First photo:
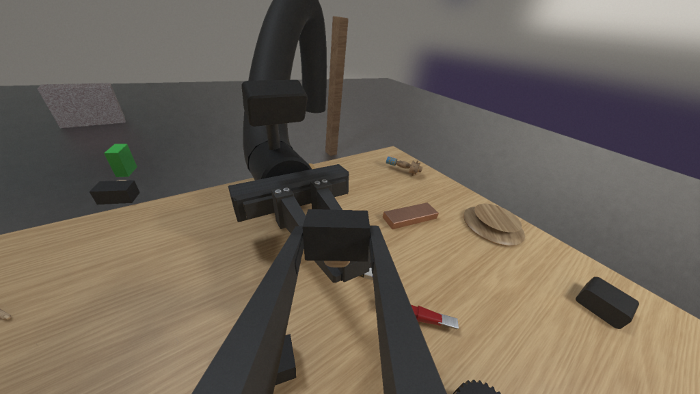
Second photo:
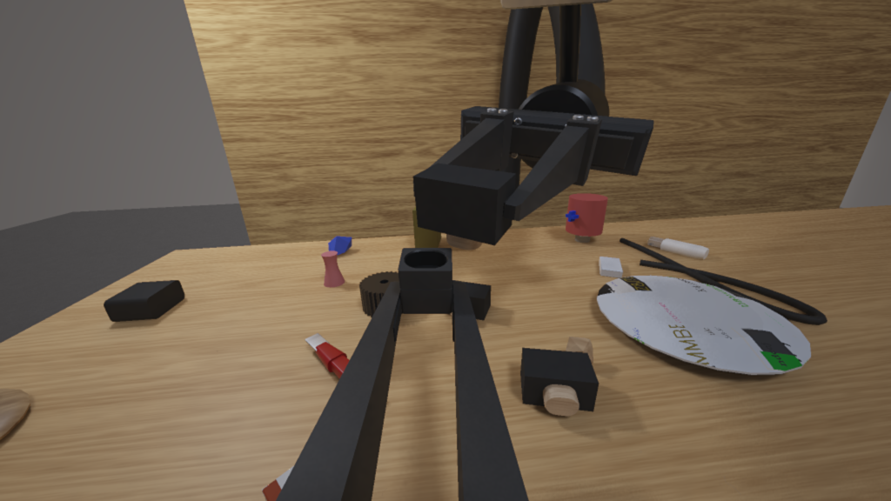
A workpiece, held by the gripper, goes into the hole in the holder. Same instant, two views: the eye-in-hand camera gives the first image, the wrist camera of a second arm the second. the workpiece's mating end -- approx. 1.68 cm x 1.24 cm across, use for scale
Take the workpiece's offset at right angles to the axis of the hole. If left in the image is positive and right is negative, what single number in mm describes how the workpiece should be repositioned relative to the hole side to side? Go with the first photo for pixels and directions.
-9.4 mm
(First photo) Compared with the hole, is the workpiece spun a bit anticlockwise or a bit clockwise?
clockwise
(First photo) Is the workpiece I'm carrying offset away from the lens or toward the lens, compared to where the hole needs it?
It's offset toward the lens.
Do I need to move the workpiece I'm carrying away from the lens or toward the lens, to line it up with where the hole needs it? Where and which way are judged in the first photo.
I need to move it away from the lens.
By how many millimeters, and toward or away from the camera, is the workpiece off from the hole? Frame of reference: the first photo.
18.3 mm toward the camera.
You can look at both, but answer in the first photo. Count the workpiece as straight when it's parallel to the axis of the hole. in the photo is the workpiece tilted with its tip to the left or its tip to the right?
left
